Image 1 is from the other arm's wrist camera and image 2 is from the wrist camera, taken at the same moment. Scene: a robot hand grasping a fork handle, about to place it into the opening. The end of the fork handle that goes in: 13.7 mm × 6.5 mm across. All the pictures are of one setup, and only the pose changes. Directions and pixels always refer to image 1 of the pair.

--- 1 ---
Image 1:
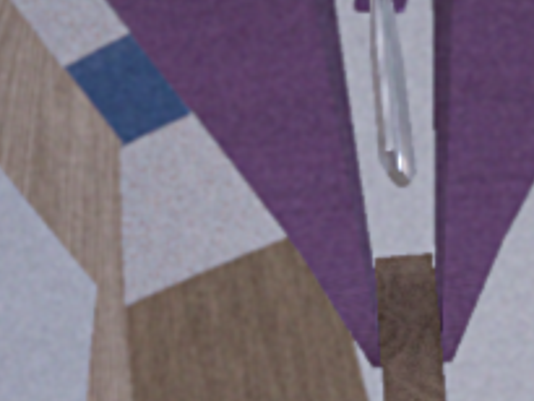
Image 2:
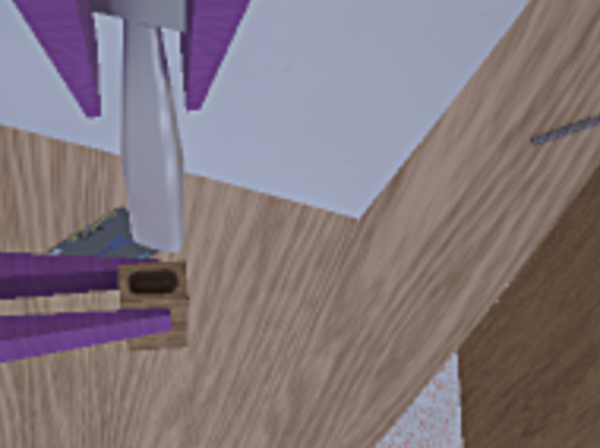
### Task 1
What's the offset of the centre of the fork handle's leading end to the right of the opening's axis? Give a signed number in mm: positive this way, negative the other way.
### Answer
0
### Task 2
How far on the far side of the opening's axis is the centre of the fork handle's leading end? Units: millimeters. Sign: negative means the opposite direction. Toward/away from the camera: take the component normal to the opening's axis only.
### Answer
2
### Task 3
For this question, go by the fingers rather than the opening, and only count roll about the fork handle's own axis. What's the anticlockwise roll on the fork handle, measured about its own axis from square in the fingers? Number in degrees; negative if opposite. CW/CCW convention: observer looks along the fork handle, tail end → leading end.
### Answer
-21
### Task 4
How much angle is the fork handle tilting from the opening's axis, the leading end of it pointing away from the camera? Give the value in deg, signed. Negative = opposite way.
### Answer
1
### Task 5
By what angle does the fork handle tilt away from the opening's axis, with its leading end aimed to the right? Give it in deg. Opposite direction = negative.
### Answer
1
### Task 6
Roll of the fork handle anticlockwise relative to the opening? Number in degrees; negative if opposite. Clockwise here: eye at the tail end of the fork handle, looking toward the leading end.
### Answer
-21
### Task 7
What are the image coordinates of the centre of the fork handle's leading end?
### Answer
(398, 178)
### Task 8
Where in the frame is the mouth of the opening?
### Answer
(405, 276)
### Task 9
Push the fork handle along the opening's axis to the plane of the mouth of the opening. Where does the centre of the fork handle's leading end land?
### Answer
(407, 280)

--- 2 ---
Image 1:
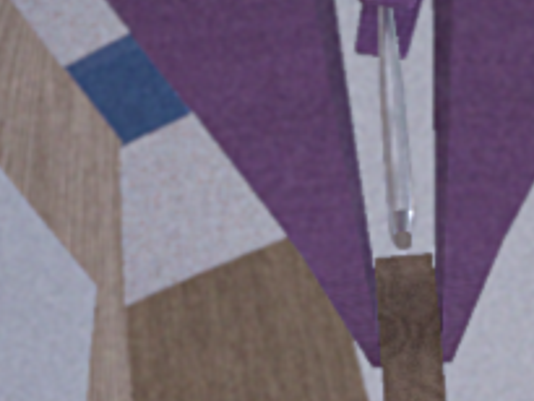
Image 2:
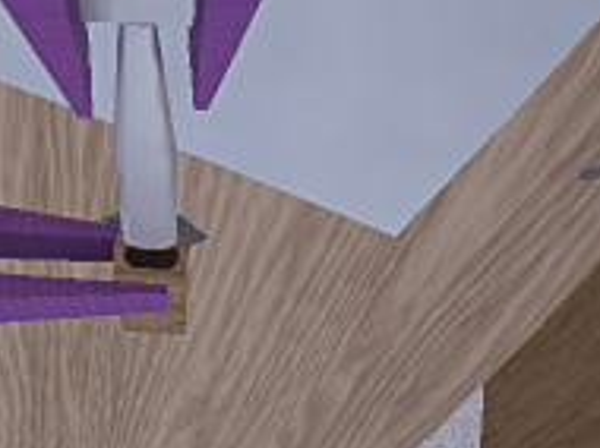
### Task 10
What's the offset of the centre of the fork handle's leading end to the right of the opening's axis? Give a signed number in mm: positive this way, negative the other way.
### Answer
0
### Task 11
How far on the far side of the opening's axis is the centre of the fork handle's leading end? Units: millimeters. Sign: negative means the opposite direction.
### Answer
0
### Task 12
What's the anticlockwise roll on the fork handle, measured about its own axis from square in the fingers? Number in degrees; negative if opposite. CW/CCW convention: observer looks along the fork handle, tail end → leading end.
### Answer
-7
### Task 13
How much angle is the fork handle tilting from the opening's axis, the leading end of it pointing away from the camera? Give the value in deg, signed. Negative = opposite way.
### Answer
0
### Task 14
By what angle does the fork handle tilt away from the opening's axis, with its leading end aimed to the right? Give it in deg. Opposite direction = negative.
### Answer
0
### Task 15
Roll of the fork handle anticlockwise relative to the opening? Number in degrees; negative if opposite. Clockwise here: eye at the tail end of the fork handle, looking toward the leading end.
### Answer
0
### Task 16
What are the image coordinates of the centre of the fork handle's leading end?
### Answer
(403, 240)
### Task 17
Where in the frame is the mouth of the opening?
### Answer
(405, 276)
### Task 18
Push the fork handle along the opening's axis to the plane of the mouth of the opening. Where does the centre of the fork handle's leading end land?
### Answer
(406, 276)

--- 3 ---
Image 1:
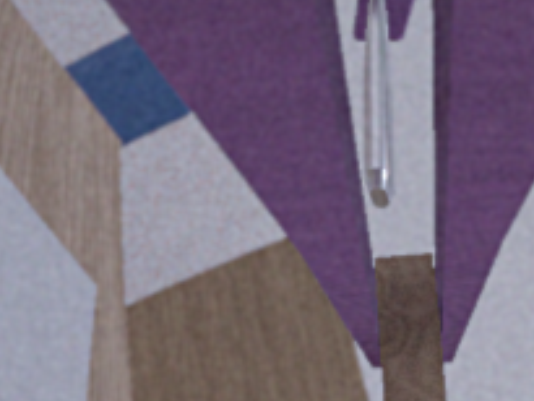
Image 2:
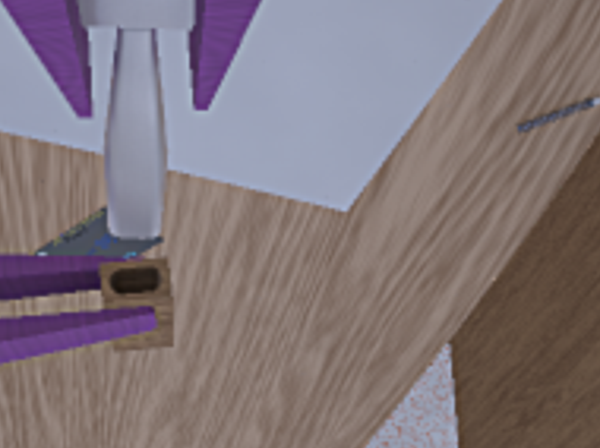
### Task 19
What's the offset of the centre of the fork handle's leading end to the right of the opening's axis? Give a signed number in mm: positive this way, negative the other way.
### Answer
-5
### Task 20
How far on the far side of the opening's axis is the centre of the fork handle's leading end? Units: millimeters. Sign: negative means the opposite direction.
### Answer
1
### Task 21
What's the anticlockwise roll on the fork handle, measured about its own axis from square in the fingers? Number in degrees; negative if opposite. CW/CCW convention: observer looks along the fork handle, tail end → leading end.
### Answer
-6
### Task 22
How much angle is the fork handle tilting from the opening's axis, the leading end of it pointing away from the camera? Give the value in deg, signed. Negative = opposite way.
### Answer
-2
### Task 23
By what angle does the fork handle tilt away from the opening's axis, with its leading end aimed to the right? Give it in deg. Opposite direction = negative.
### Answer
-2
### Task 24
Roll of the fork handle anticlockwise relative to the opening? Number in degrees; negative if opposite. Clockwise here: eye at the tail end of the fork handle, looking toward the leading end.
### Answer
-7
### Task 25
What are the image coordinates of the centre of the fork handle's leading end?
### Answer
(379, 198)
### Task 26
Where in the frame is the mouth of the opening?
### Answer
(405, 276)
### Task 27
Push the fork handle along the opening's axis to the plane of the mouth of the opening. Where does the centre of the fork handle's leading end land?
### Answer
(384, 280)

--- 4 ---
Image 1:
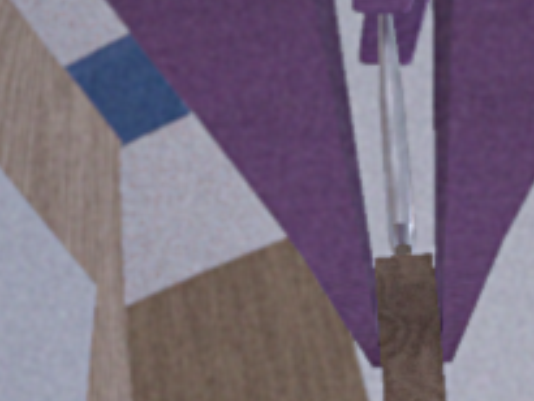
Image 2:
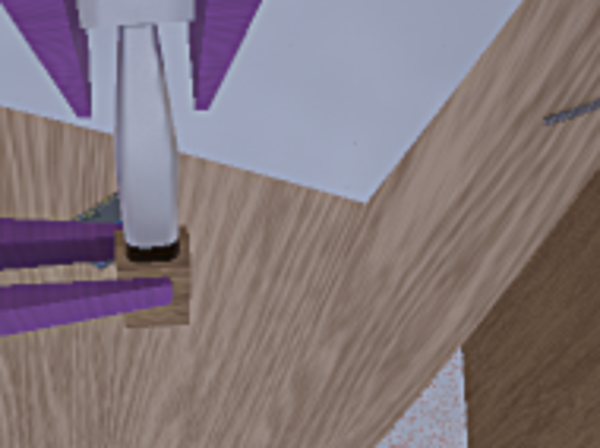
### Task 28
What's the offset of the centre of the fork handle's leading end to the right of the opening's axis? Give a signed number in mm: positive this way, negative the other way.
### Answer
0
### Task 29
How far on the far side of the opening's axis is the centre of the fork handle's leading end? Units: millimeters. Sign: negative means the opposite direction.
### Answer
0
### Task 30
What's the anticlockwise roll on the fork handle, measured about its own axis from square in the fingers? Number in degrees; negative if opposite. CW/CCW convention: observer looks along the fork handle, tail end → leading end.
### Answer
0
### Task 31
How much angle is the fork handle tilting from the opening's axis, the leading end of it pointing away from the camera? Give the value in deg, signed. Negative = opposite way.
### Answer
0
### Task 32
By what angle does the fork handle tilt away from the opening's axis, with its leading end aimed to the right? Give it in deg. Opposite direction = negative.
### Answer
0
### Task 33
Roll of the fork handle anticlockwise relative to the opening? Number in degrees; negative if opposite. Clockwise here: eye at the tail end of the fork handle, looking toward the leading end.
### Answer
0
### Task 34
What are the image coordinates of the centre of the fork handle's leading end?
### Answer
(403, 253)
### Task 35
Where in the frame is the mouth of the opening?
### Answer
(405, 276)
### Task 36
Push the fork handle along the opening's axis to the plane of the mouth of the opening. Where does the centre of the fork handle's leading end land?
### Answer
(405, 276)

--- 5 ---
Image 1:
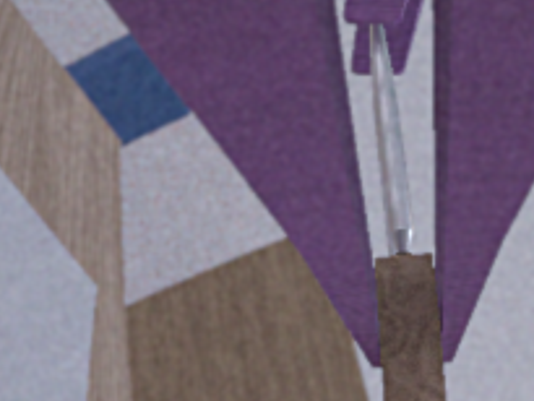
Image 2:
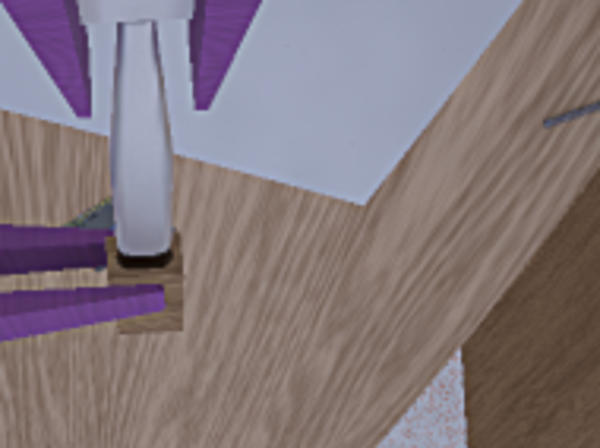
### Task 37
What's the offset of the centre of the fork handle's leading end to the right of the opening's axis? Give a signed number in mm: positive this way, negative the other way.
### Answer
0
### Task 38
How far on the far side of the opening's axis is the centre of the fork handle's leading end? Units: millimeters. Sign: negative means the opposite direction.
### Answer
0
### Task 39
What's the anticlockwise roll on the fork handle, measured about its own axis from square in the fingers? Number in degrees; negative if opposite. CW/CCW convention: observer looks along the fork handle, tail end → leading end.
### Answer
0
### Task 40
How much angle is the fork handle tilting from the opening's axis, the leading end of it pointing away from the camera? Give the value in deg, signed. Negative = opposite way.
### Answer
-1
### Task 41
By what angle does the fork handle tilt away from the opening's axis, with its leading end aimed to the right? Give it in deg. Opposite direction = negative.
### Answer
2
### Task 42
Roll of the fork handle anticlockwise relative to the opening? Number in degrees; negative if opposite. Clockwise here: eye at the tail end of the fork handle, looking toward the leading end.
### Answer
0
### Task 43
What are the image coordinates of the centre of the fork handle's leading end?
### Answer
(403, 260)
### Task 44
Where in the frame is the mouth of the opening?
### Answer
(405, 276)
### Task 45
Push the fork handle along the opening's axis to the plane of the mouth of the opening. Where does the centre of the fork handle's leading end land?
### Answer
(404, 276)

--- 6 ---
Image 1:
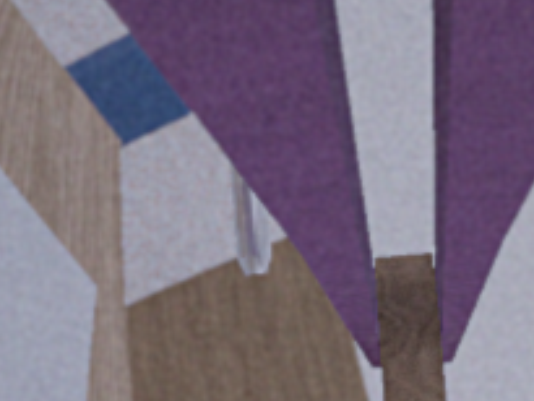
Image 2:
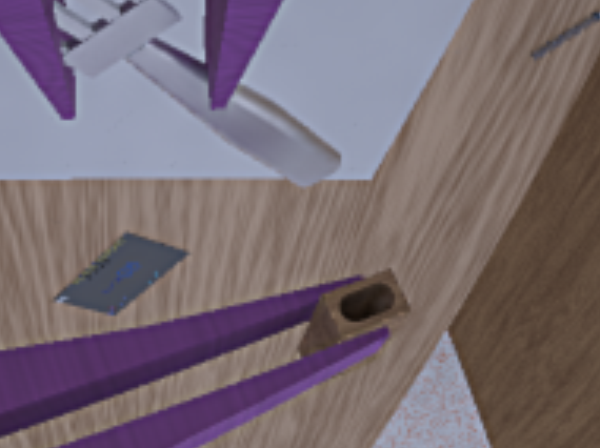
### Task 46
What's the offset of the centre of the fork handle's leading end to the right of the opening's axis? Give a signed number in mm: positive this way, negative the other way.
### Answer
-34
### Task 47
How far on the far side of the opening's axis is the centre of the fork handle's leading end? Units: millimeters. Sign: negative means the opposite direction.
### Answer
6
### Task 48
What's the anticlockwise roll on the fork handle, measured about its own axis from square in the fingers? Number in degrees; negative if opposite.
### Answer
18
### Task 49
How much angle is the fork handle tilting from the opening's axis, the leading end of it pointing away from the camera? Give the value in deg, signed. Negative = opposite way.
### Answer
31
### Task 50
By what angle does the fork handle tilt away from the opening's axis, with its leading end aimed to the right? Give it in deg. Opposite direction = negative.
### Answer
3
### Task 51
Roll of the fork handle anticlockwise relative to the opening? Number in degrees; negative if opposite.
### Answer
-1
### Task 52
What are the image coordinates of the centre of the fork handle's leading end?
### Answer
(255, 273)
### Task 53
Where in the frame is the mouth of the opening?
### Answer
(405, 276)
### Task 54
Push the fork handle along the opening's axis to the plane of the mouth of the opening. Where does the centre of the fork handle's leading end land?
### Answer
(255, 295)
